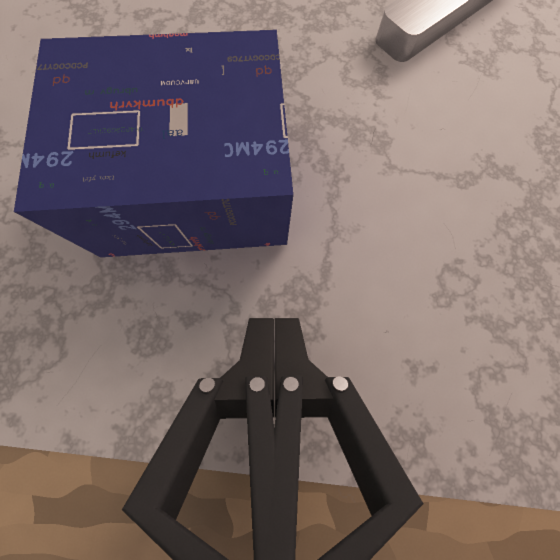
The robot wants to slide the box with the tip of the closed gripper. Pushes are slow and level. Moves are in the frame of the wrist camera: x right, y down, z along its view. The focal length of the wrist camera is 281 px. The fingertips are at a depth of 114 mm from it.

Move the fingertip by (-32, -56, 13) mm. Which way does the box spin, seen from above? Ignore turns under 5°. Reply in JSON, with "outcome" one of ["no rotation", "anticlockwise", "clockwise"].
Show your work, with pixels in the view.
The push goes from (274, 328) to (203, 198).
In the view, it goes mostly up.
The center of mass is at (179, 155). Projected to the push's height, it's at (187, 170).
The push's line passes through the center of mass.
Pushing up, through the center of mass, slides it with almost no turn.
Answer: {"outcome": "no rotation"}
